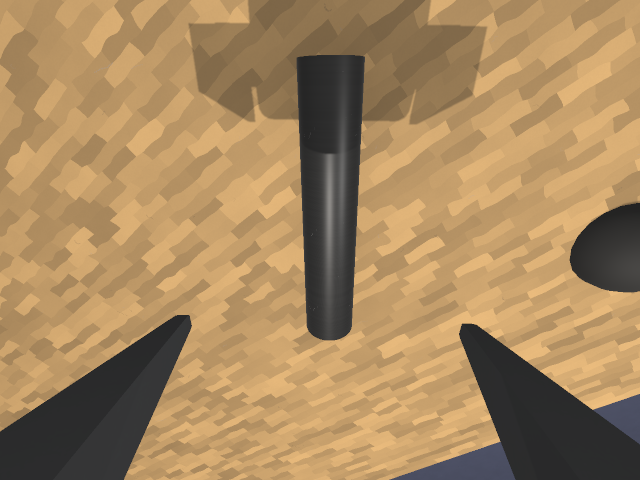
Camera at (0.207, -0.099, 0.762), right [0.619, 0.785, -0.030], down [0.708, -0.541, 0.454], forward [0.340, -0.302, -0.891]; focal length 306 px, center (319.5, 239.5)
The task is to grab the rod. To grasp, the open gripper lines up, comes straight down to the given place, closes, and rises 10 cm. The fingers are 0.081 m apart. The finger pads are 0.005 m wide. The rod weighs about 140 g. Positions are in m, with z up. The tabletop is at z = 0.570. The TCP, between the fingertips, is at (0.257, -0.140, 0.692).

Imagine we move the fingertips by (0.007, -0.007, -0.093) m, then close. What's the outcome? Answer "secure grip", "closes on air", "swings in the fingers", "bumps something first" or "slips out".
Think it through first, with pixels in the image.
Open fingertips: (255, 224) and (393, 227)
Their height above the table: 0.029 m
Way in: clear.
The fingers overlap it by 0.005 m from their tips.
They meet a corner or a slope.
That's too steep for friction to hold.
Answer: slips out

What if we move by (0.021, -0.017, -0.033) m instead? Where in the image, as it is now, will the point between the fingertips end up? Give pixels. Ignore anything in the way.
(323, 318)

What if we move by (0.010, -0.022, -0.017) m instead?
(297, 335)
